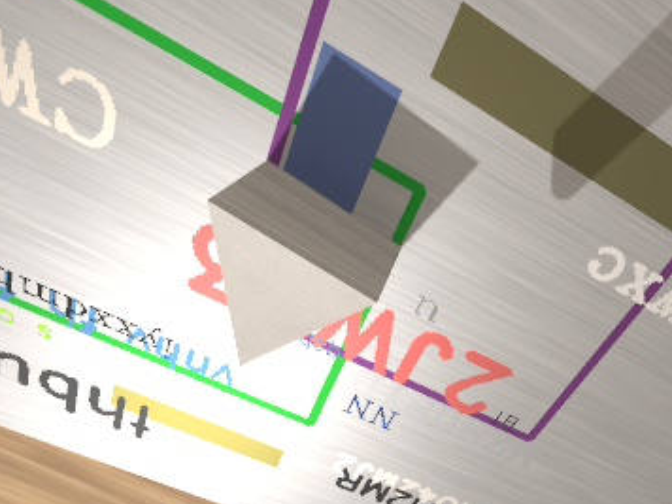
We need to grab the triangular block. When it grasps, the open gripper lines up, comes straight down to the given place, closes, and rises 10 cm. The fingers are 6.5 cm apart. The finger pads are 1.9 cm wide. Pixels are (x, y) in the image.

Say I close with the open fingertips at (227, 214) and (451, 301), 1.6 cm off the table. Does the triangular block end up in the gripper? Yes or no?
Yes
